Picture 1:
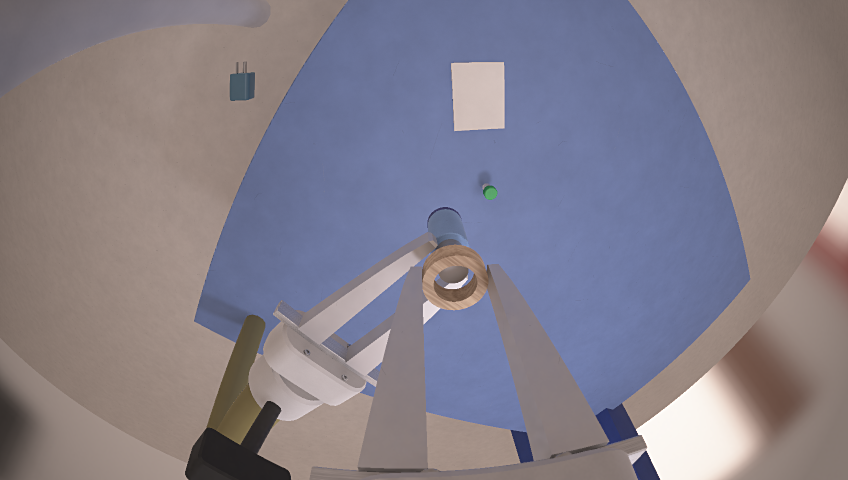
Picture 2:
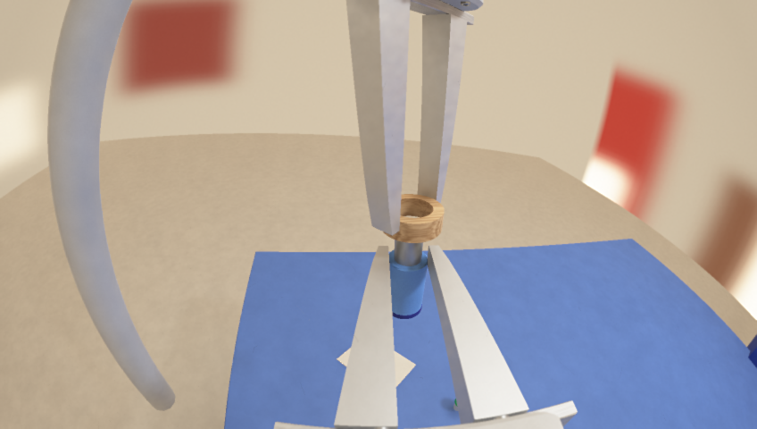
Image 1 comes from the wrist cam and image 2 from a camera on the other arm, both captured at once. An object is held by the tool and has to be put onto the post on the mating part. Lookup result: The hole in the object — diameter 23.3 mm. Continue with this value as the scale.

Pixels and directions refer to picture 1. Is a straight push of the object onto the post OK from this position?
Yes. It's lined up and straight, so guide it straight on.
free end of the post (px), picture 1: (453, 271)
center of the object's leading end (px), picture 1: (453, 272)
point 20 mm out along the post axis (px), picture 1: (457, 292)
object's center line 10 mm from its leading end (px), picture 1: (455, 282)
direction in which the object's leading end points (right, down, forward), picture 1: [-0.02, -0.46, 0.89]
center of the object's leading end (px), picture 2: (411, 225)
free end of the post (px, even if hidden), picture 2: (410, 225)
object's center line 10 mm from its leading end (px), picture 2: (412, 210)
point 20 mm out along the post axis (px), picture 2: (412, 193)
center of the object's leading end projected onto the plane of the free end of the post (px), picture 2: (411, 226)
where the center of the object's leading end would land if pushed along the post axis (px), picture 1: (453, 272)

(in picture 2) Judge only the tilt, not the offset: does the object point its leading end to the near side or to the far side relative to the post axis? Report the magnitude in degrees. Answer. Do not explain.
0°

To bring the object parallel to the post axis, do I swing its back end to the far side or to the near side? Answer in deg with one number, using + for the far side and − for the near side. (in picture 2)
0
